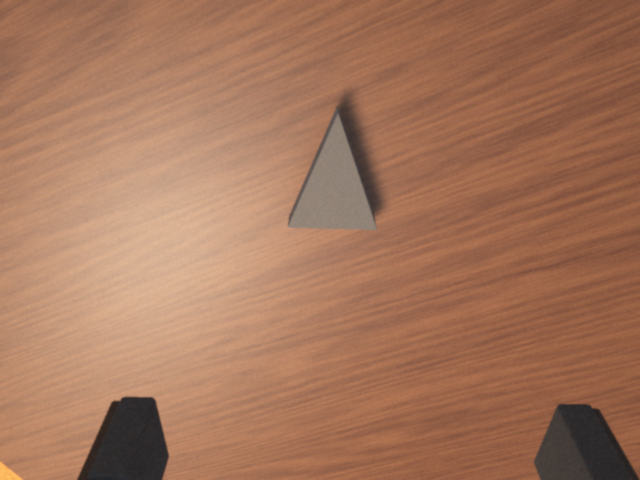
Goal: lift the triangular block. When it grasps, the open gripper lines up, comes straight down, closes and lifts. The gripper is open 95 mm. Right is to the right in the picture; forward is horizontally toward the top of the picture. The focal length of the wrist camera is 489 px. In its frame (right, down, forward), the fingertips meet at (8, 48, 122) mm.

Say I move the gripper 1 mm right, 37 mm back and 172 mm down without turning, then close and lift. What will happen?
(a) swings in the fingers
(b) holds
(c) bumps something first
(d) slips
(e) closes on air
b

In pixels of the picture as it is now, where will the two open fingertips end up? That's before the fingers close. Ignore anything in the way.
(256, 215) and (418, 218)

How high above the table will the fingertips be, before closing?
7 mm
